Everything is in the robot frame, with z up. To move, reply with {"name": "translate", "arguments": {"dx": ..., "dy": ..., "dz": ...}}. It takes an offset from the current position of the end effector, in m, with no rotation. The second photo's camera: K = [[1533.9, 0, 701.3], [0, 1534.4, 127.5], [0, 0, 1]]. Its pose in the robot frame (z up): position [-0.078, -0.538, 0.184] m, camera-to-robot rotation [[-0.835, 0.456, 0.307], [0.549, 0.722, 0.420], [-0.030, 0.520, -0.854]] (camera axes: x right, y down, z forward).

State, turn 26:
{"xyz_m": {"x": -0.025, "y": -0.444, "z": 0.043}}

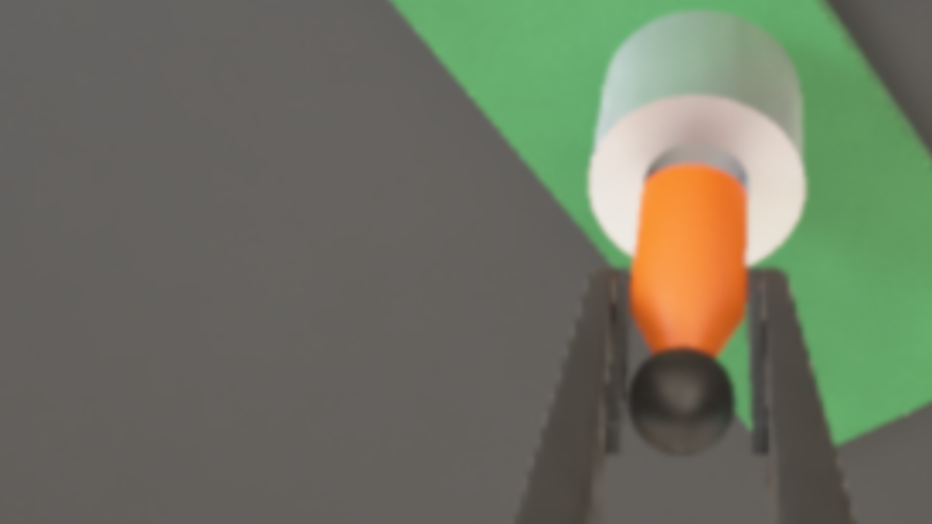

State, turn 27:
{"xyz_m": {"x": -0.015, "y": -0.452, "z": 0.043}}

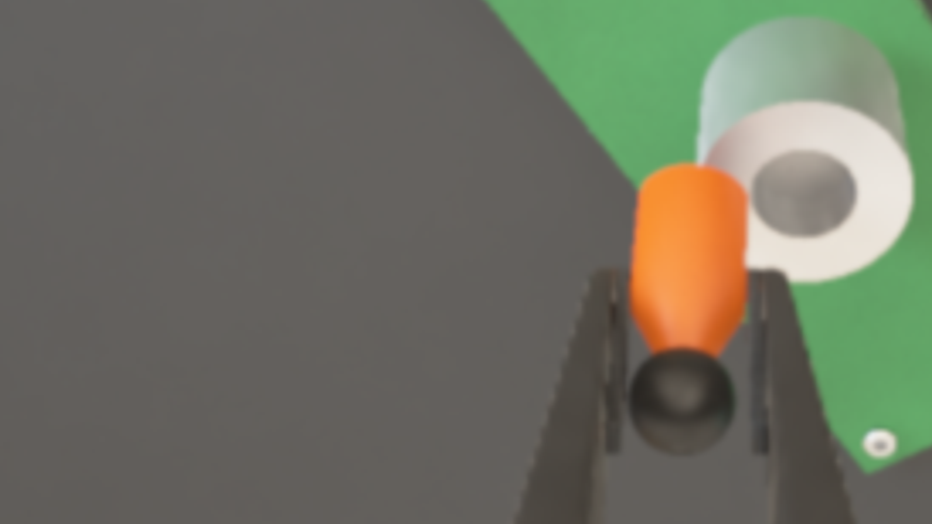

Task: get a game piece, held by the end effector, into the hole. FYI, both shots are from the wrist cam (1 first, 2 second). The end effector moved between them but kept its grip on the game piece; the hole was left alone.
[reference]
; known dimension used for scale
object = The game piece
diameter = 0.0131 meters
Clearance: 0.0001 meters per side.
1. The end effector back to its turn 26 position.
{"name": "translate", "arguments": {"dx": -0.010, "dy": 0.008, "dz": 0.000}}

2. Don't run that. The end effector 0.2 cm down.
{"name": "translate", "arguments": {"dx": 0.000, "dy": 0.000, "dz": -0.002}}
